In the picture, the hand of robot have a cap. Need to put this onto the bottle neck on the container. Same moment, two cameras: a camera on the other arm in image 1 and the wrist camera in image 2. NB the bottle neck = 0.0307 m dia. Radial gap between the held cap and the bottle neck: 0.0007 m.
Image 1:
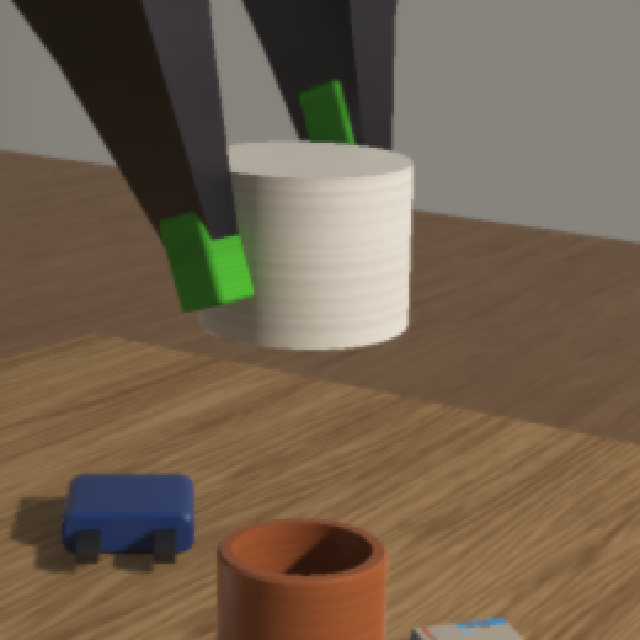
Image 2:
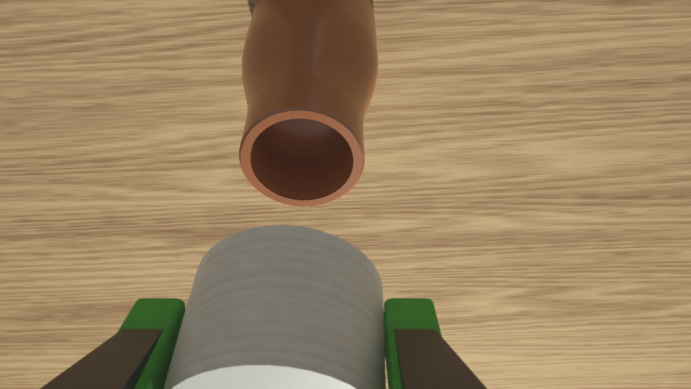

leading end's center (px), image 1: (303, 322)
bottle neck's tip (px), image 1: (302, 547)
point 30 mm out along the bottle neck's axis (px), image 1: (306, 386)
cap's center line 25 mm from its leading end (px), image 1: (305, 174)
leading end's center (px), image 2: (289, 291)
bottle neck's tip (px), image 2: (301, 161)
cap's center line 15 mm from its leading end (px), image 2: (281, 359)
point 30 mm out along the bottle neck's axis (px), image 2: (293, 251)
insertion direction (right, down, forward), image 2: [0.00, -0.66, 0.75]
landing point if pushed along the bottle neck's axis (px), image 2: (301, 158)
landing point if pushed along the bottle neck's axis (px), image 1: (298, 546)

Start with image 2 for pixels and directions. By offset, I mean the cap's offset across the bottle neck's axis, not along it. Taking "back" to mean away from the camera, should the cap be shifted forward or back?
back

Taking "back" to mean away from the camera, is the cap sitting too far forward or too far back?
too far forward

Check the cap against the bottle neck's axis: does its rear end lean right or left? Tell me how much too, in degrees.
left, 1°

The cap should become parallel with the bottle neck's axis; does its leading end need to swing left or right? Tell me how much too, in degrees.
left, 1°
